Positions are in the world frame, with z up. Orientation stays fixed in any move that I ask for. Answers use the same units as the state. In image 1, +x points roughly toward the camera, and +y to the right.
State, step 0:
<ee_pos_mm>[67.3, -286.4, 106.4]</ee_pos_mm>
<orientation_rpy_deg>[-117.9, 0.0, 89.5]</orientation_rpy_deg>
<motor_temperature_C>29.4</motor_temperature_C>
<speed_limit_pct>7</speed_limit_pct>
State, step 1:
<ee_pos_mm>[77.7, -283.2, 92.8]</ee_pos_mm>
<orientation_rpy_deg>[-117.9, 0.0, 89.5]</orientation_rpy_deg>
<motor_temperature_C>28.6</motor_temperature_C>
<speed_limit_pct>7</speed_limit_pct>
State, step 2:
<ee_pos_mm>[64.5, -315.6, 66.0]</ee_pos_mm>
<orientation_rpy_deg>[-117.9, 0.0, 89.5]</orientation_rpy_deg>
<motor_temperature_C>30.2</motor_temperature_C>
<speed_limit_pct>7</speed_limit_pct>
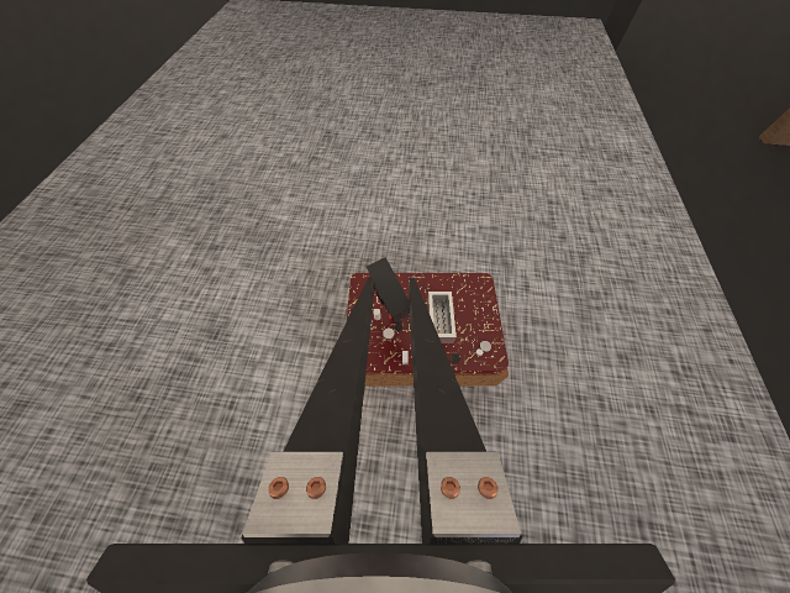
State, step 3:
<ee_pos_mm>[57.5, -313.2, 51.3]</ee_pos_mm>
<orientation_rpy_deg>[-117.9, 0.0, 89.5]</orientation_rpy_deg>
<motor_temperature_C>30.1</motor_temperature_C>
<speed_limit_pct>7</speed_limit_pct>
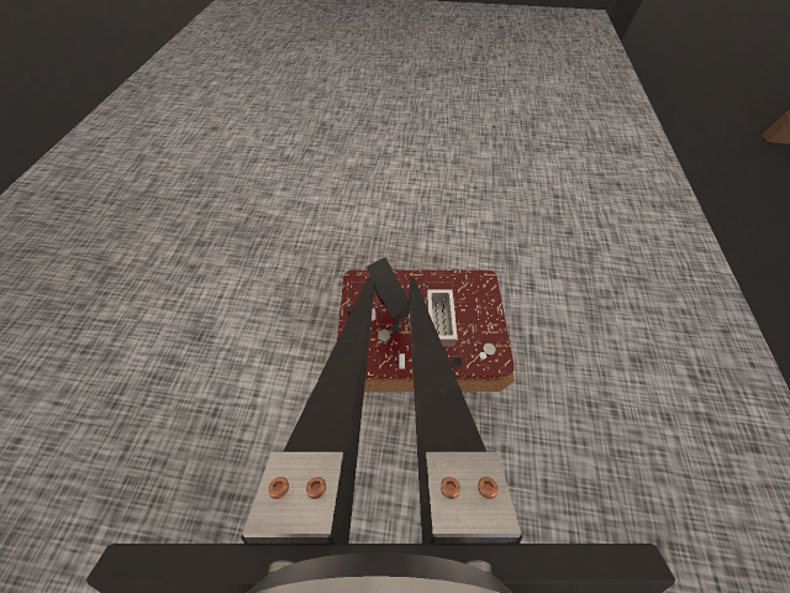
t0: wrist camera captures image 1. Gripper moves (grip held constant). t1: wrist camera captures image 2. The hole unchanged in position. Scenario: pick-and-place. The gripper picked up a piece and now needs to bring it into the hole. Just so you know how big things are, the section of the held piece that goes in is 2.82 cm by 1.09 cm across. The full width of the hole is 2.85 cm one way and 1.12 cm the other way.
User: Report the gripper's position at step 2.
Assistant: [64.5, -315.6, 66.0]
